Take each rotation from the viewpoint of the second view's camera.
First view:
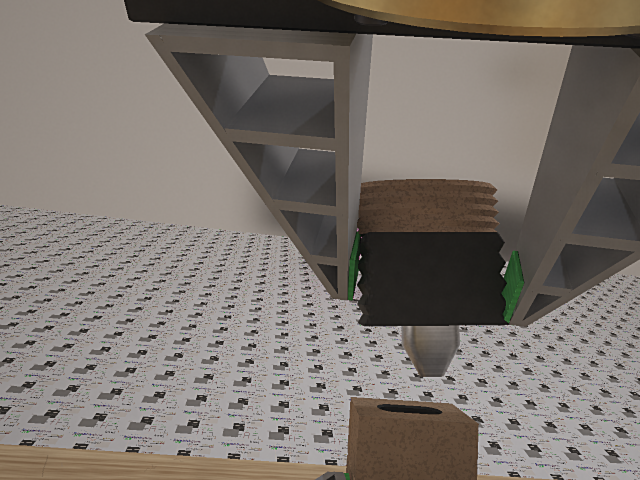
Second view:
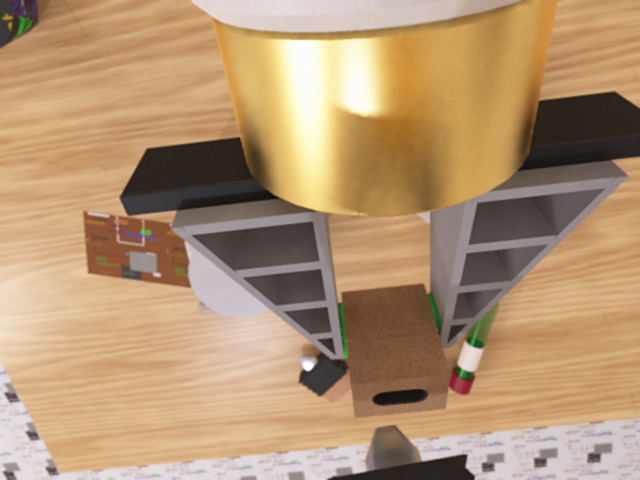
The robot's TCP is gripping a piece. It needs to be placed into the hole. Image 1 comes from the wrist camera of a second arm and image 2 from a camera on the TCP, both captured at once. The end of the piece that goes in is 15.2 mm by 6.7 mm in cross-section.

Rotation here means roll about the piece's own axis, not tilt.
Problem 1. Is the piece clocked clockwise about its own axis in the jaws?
No
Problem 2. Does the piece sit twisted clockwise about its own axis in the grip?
No
